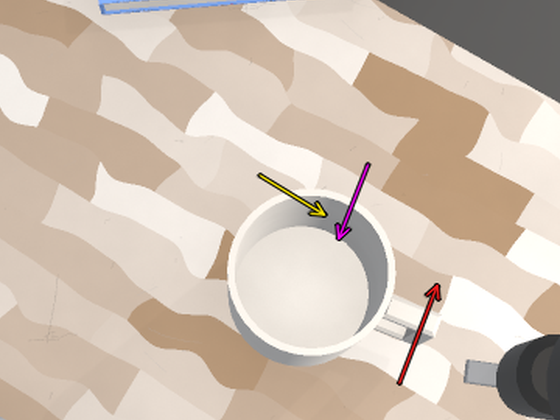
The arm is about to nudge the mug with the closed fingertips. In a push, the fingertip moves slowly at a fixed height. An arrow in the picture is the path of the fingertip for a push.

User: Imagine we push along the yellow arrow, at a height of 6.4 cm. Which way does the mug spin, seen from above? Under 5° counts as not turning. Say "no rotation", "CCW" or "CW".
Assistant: CW
